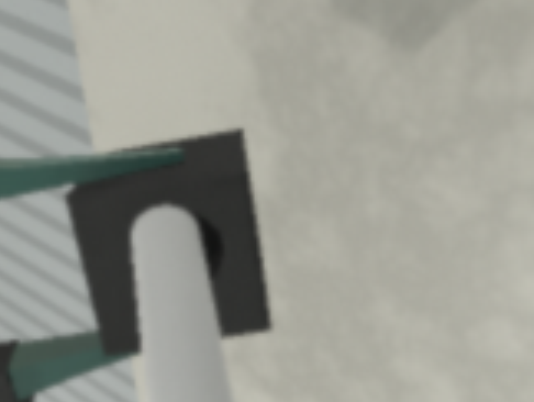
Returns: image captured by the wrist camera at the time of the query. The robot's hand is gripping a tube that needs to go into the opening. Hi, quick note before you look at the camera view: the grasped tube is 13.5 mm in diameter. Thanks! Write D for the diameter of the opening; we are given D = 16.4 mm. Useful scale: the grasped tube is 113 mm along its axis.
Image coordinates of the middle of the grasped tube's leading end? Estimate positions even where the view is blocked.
[165, 236]

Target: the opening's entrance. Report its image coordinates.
[186, 251]

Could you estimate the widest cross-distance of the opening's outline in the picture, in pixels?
76 px

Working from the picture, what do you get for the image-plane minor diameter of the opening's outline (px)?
73 px

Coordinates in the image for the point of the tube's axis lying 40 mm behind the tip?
[184, 363]

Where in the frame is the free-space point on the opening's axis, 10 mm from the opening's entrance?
[183, 264]

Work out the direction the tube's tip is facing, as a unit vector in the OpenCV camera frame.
[-0.14, -0.67, 0.73]

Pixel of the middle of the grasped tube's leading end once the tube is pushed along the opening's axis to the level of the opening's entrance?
[169, 223]

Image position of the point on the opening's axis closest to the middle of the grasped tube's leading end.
[183, 265]

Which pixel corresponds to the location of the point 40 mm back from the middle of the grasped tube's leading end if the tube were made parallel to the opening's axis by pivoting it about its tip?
[145, 297]

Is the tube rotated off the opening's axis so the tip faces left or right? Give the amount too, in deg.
left, 8°

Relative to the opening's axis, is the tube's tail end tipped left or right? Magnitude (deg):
right, 8°

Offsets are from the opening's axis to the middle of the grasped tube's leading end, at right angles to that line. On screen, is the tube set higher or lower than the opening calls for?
higher

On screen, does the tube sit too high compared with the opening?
Yes

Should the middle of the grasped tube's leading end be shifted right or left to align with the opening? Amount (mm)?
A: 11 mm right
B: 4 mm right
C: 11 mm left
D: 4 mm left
B

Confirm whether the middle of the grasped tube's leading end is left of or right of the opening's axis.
left

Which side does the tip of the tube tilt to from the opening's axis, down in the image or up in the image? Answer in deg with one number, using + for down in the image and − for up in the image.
-18

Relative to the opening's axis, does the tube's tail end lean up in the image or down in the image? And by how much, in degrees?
down, 18°
